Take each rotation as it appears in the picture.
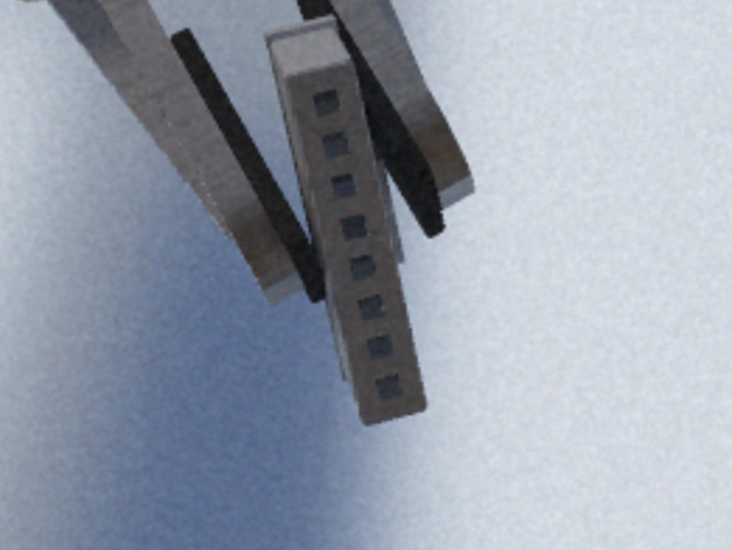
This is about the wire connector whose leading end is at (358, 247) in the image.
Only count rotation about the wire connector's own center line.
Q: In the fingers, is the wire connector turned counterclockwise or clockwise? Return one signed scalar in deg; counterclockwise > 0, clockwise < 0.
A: -14
